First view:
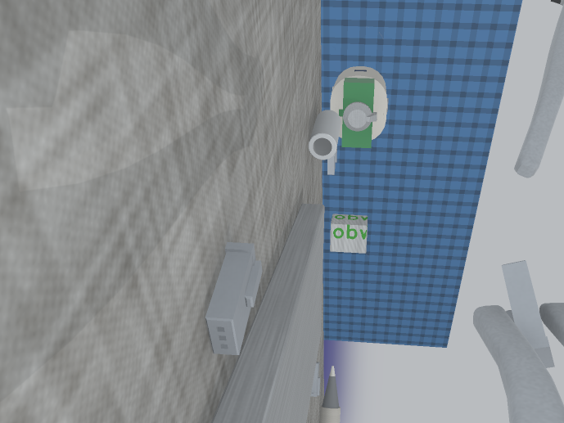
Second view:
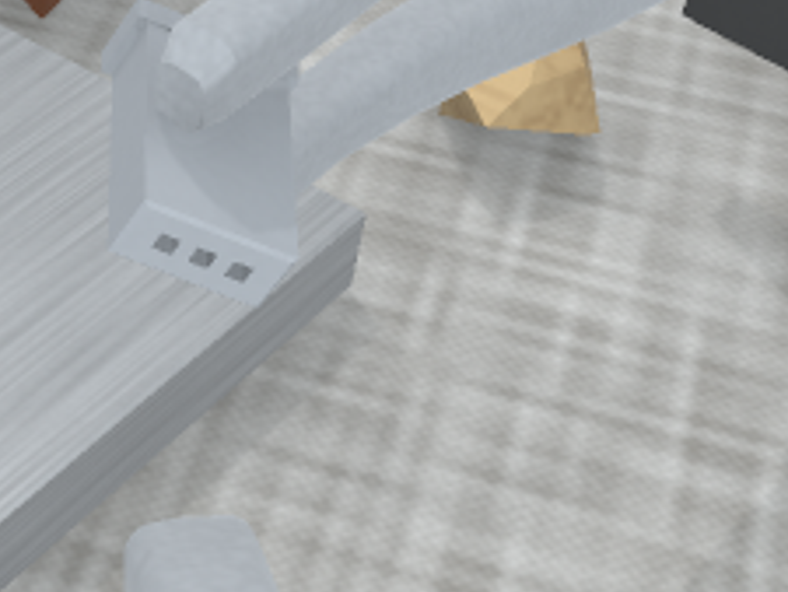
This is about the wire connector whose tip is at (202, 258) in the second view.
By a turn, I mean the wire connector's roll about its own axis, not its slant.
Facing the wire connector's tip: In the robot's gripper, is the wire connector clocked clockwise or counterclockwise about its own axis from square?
clockwise

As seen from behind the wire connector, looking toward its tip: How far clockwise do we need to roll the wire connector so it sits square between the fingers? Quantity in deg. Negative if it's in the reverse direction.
22
